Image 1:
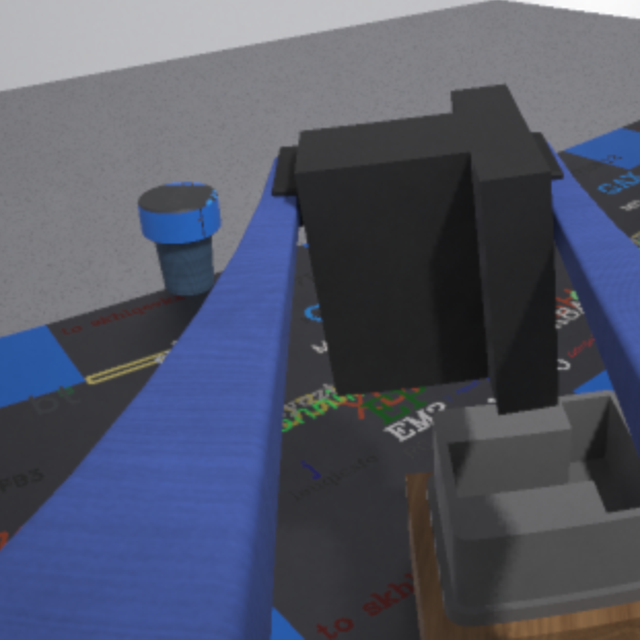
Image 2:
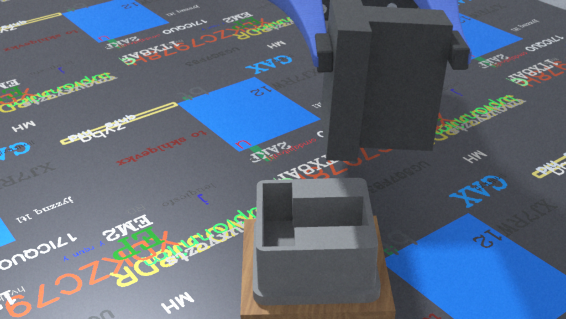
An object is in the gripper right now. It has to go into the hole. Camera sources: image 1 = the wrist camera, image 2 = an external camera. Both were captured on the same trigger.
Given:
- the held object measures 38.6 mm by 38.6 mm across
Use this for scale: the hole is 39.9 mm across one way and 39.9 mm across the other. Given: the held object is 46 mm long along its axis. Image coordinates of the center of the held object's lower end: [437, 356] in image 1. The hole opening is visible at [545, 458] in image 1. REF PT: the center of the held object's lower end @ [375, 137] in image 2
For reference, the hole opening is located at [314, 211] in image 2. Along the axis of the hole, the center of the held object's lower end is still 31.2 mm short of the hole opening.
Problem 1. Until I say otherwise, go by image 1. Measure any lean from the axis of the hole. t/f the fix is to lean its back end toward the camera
false
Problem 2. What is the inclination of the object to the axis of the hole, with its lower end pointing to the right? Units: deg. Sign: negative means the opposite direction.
3
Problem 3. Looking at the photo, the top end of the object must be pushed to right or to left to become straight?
right
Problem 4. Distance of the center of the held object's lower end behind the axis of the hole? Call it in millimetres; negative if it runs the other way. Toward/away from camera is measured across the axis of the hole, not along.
-6.3
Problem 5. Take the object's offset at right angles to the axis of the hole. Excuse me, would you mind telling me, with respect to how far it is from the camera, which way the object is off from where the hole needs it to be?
Too near the camera
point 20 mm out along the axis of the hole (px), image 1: [548, 383]
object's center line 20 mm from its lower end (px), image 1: [427, 269]
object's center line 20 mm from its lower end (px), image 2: [382, 86]
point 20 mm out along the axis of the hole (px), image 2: [314, 168]
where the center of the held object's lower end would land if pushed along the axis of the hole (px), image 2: [371, 206]
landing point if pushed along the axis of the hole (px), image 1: [441, 478]
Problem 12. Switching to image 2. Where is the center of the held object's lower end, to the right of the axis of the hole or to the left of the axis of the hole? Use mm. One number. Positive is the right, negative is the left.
22.1
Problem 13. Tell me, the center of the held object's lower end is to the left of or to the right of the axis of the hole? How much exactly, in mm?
22.1 mm right
